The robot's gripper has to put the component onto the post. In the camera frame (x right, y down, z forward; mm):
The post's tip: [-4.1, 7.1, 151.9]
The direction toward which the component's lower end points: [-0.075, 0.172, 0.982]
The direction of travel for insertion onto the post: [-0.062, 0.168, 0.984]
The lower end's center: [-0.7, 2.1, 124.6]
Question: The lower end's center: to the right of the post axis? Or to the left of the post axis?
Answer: Right
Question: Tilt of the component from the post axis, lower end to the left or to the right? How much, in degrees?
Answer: 1 degree left
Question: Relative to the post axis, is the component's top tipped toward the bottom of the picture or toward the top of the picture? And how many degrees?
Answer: 0 degrees
